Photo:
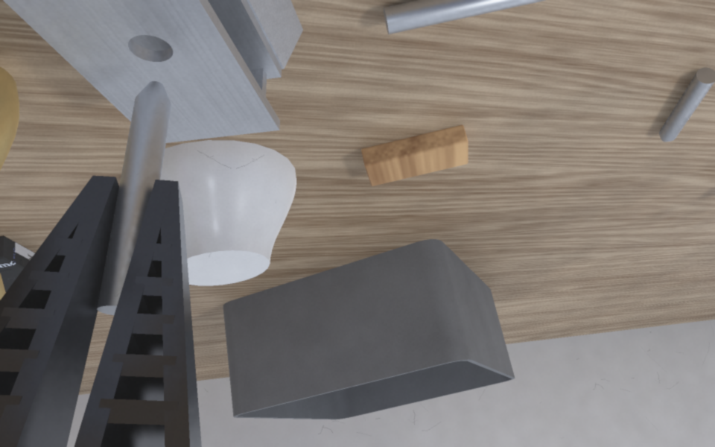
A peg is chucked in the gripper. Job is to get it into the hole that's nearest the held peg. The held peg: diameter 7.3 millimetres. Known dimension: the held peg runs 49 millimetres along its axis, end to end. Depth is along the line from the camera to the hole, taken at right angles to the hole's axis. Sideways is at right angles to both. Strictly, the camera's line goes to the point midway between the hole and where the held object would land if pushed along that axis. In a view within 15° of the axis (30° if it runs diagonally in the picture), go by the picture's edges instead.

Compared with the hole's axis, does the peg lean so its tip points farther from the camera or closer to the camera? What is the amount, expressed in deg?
Farther, 1 degree
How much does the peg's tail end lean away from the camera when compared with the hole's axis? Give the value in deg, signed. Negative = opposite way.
-1
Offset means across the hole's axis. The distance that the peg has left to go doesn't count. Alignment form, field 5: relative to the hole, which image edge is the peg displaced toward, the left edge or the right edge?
Right edge
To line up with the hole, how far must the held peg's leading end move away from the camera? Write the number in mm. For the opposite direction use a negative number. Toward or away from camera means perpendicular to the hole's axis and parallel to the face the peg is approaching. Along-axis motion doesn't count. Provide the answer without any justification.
-3
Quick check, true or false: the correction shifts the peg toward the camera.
True
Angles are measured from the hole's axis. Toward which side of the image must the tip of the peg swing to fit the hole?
Left
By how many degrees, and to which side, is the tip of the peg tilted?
2° to the right
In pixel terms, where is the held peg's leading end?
(156, 85)
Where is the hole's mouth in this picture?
(150, 48)
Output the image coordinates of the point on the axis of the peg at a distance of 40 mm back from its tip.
(126, 264)
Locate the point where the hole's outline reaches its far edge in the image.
(149, 61)
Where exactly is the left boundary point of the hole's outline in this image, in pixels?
(128, 44)
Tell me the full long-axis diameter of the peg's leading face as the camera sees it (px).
15 px
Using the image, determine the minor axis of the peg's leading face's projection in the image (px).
8 px
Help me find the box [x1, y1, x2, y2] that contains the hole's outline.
[128, 35, 173, 61]
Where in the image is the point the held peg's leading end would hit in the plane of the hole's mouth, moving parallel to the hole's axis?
(159, 58)
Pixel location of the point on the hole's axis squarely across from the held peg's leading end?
(147, 76)
